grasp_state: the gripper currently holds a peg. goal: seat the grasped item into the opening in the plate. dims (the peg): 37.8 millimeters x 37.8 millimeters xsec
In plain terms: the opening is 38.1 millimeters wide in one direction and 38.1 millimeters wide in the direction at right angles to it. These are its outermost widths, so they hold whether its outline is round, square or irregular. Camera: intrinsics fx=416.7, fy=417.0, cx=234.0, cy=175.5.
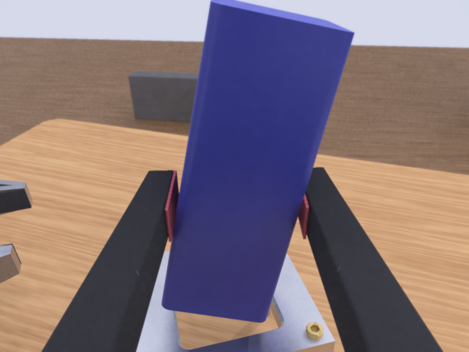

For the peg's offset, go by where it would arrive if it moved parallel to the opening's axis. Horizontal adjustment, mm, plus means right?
2.3 mm
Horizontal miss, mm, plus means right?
-2.3 mm
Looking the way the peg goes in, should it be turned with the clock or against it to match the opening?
Against it
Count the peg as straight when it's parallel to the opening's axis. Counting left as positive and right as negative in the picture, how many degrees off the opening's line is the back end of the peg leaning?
-13°
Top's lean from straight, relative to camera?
5° away from the camera.
